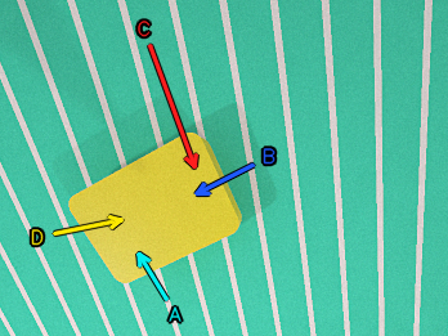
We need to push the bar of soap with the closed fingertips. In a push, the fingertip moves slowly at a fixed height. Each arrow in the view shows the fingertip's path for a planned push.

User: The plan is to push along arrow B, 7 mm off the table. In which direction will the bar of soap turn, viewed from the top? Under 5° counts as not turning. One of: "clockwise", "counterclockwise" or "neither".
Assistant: neither
